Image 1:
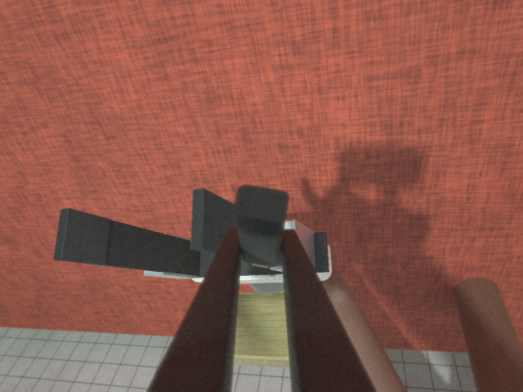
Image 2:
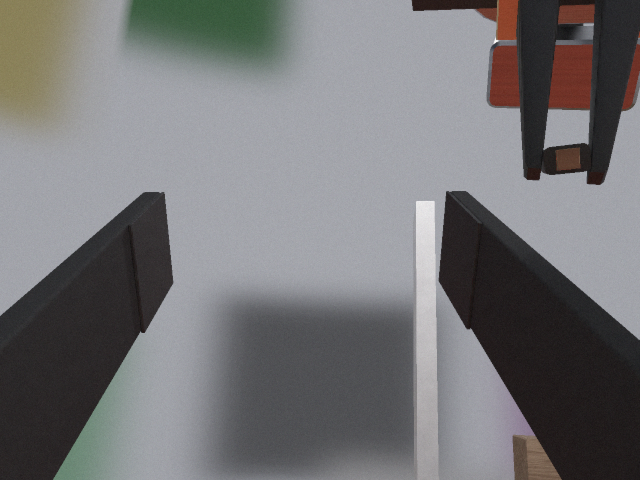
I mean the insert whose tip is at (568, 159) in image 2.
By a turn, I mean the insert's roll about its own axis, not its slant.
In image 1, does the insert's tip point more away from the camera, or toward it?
away
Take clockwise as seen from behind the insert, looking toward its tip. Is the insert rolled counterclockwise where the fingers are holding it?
no
